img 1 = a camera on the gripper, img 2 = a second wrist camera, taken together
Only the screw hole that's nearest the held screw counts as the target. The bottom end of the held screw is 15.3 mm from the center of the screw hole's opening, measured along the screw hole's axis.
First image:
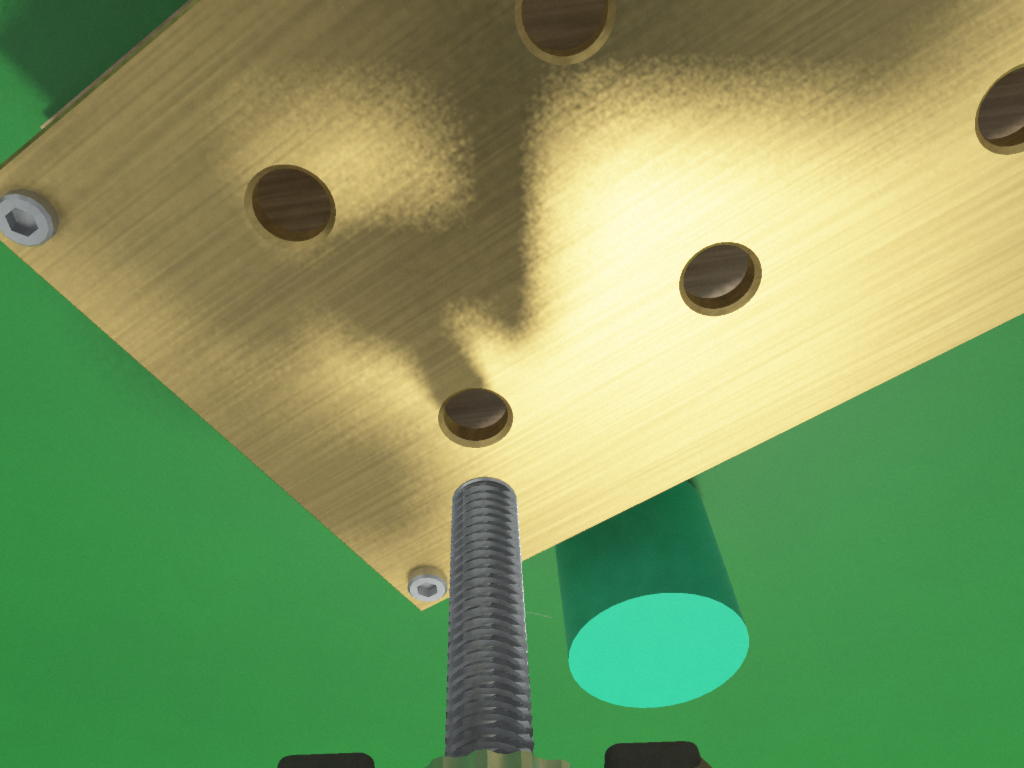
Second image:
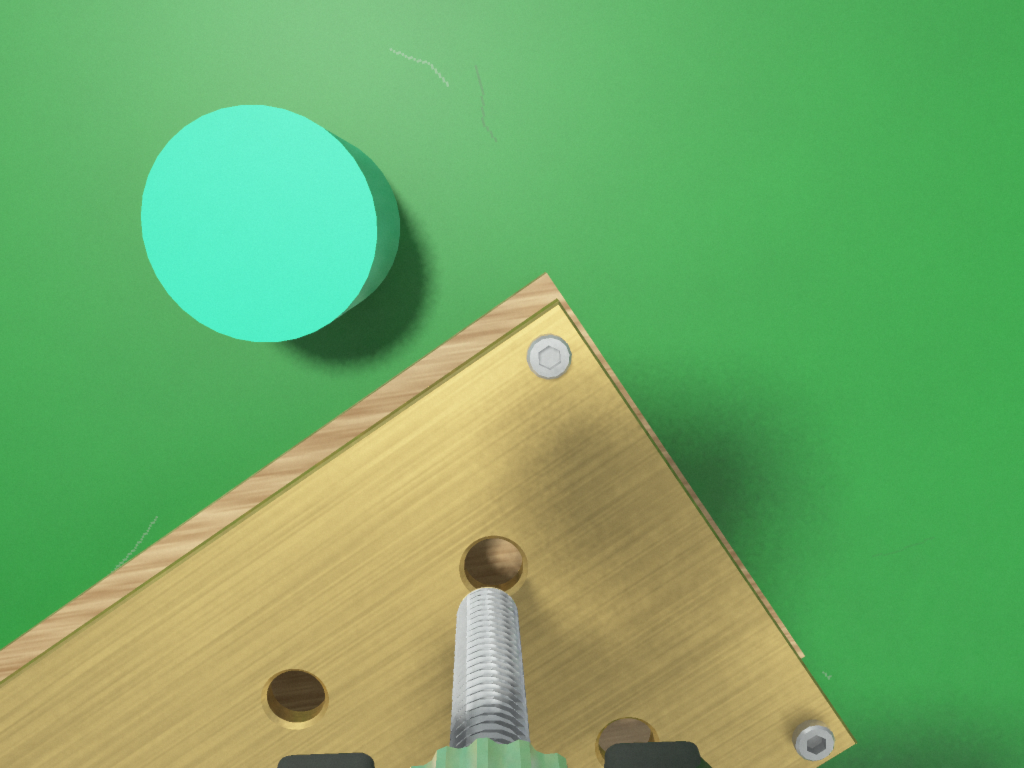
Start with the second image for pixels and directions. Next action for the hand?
Shift the held screw 1.0 mm right and 0.7 mm away from the camera. Then push it straight in.
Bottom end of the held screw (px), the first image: (484, 500)
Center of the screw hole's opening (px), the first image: (475, 418)
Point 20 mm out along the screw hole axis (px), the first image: (476, 523)
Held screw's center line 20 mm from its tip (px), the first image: (487, 636)
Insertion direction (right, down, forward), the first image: [-0.04, -0.57, 0.82]
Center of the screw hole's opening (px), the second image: (493, 568)
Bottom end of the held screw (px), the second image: (487, 613)
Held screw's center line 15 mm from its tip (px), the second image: (488, 680)
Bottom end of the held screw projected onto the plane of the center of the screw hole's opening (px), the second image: (486, 563)
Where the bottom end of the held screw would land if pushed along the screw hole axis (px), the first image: (483, 422)
